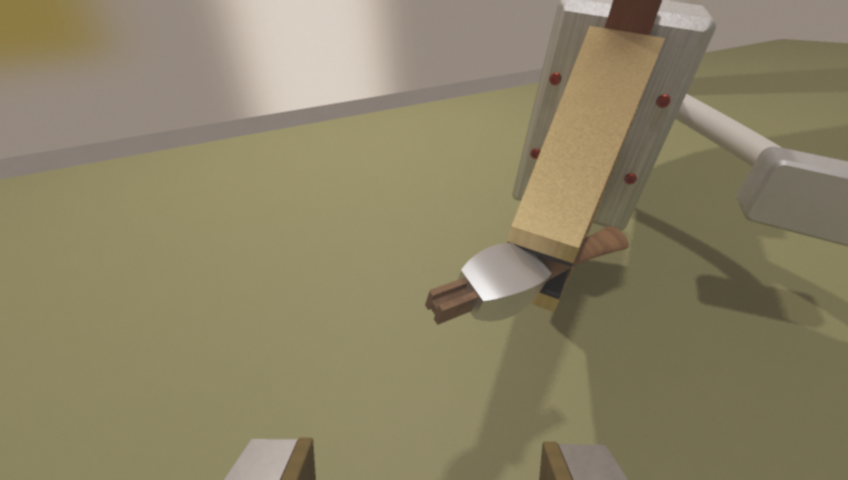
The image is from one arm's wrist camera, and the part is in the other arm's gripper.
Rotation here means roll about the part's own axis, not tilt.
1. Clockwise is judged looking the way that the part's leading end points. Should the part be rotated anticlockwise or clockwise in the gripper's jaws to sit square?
clockwise
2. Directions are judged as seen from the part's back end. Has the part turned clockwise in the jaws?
no
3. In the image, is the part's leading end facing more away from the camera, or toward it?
toward
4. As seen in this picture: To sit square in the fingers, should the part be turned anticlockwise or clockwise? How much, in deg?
anticlockwise, 11°
